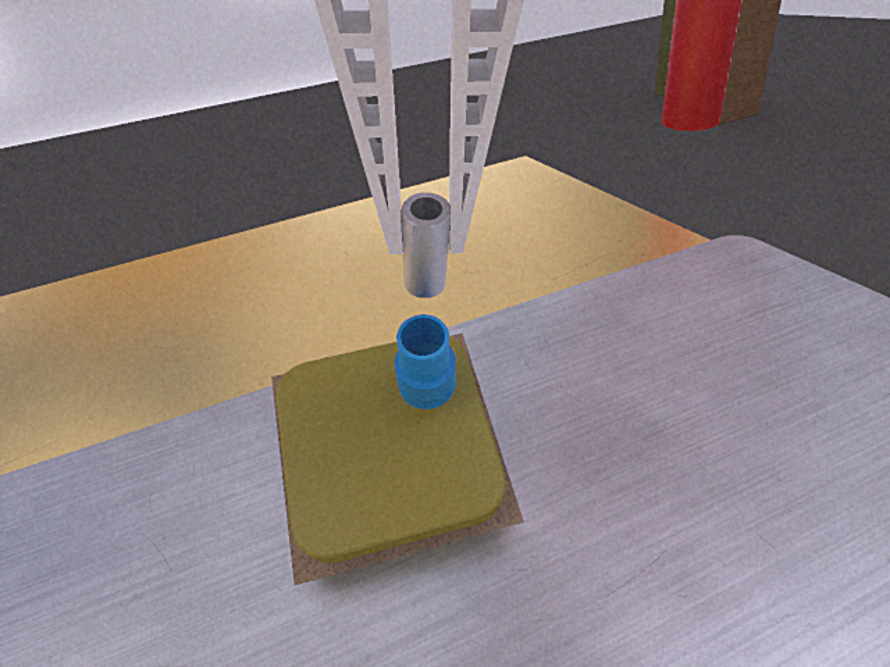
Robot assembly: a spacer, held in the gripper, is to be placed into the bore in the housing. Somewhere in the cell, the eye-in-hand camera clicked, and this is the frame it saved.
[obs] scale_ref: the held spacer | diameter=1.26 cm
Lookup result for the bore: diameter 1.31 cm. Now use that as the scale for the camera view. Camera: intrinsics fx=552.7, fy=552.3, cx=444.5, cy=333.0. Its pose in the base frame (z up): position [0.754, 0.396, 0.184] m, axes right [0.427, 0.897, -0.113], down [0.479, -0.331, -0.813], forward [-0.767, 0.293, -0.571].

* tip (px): (424, 281)
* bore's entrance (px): (422, 336)
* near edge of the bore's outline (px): (424, 355)
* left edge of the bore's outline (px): (400, 338)
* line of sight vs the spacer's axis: 38°
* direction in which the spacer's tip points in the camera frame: [-0.05, 0.54, 0.84]
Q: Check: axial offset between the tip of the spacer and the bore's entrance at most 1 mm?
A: no
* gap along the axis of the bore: 7 mm
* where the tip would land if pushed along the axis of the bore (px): (425, 294)
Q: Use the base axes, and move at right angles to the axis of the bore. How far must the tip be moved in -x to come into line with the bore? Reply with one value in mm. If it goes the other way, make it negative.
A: -12
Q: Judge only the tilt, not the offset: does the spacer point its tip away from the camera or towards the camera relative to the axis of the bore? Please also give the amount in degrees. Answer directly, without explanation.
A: towards, 1°
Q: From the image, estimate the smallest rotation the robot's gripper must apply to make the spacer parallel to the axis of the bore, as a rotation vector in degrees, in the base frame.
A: [3, 0, -1]
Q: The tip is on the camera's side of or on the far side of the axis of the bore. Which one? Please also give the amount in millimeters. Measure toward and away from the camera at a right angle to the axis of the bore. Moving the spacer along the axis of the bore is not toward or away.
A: far side, 15 mm
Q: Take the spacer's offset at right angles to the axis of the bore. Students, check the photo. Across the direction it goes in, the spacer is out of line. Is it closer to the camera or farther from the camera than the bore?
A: Farther
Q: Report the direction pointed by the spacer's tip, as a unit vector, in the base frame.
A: [-0.40, 0.03, -0.91]
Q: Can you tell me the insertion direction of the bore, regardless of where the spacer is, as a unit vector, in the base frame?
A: [-0.40, 0.09, -0.91]
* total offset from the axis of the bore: 15 mm
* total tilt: 4°
